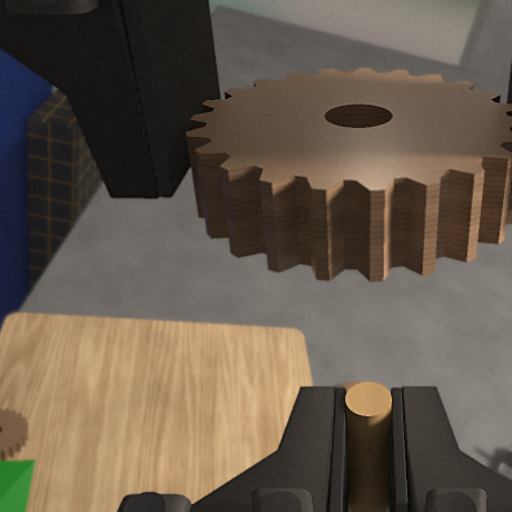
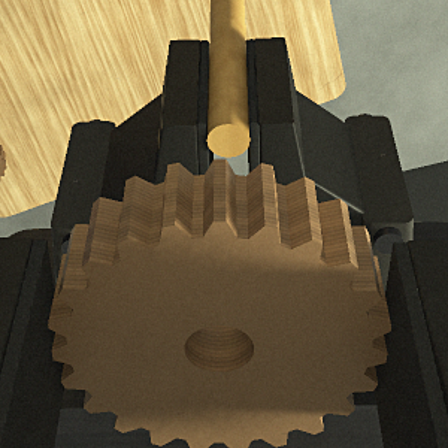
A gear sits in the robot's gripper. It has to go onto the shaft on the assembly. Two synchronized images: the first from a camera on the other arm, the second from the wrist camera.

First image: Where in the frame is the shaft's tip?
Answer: (368, 398)
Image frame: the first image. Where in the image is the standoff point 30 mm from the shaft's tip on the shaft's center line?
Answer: (368, 207)
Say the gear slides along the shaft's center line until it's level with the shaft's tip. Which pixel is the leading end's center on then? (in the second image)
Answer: (220, 122)
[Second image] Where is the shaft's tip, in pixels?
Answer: (228, 141)
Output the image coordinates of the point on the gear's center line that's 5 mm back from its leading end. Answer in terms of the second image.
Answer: (219, 316)
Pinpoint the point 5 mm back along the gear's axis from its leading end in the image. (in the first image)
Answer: (358, 153)
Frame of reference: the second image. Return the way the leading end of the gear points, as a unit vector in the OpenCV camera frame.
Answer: [0.01, -0.52, 0.85]
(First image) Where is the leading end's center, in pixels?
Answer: (359, 192)
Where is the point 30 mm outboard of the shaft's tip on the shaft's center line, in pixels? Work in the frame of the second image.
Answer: (229, 302)
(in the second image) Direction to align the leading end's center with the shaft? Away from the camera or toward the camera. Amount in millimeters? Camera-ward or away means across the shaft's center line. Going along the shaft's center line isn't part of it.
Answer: away, 3.4 mm
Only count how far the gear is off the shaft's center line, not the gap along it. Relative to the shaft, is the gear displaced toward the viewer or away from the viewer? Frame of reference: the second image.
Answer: Toward the viewer
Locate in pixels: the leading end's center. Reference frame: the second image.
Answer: (219, 282)
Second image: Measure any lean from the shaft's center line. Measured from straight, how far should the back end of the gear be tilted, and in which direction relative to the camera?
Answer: 1.5°, away from the camera
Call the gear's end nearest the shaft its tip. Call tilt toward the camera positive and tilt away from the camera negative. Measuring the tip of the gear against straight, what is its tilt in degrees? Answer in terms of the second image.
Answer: -1.5°
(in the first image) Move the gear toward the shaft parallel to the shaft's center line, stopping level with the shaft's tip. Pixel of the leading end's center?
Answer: (360, 380)
